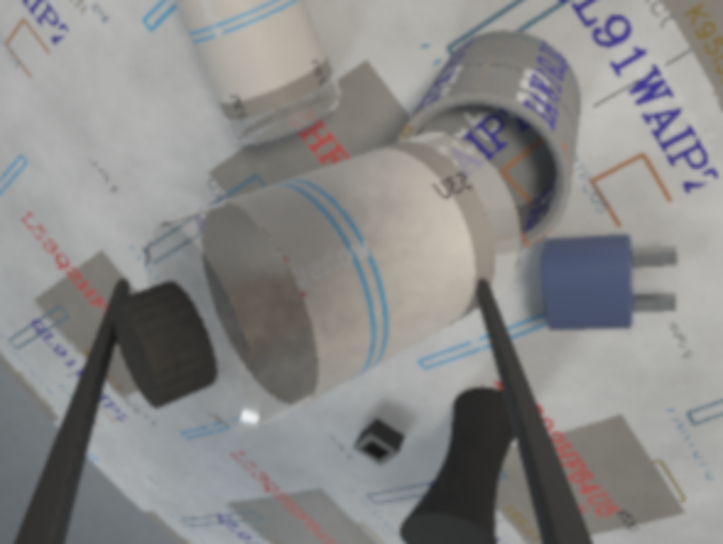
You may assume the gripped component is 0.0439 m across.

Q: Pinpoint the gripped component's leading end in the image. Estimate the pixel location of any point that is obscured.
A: (456, 217)
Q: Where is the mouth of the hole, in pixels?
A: (479, 179)
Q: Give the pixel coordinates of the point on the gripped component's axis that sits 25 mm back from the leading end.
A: (379, 252)
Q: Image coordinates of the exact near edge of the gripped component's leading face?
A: (478, 152)
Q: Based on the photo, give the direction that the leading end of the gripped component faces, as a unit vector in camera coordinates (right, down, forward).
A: [0.82, -0.26, 0.51]
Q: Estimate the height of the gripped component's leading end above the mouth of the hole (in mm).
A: 34.7
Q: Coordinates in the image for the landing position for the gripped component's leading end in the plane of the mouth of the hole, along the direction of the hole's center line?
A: (482, 153)
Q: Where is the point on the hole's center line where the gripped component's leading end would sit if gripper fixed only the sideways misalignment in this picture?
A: (453, 245)
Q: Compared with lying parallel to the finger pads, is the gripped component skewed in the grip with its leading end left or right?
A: right
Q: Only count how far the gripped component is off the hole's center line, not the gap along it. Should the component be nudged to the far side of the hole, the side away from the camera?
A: Yes
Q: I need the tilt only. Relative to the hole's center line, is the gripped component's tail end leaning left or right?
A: left
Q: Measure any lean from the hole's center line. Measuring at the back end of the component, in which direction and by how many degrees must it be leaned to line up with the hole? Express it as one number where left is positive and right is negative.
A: -31°
